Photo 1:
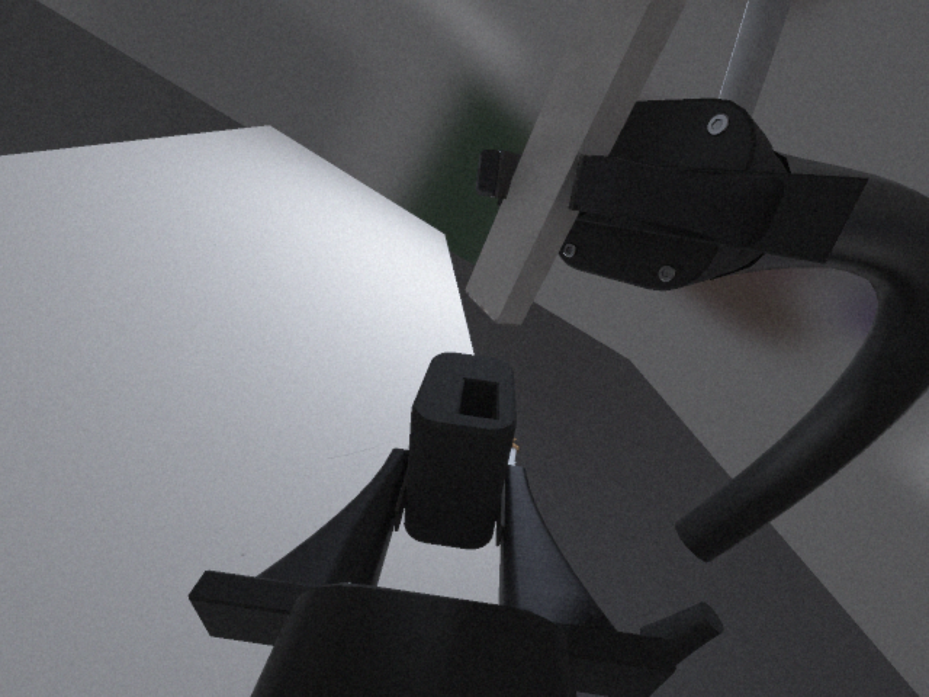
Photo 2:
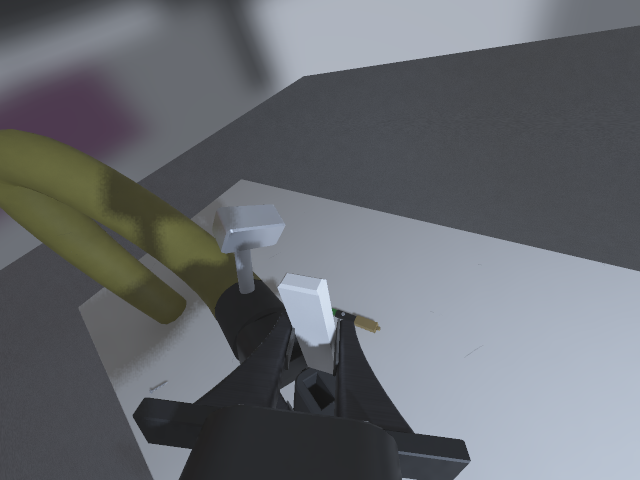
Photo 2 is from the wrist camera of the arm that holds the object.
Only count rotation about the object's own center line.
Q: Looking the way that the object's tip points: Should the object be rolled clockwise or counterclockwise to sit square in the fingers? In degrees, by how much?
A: Counterclockwise, 14°
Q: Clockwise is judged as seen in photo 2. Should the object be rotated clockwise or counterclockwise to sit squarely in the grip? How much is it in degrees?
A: Counterclockwise, 14°
